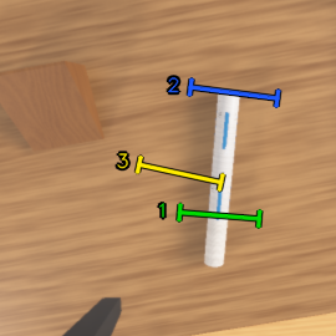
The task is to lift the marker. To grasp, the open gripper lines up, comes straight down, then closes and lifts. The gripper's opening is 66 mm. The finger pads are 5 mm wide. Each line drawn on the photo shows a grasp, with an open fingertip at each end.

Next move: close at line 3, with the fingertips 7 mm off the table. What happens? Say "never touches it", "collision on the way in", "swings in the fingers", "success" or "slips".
collision on the way in
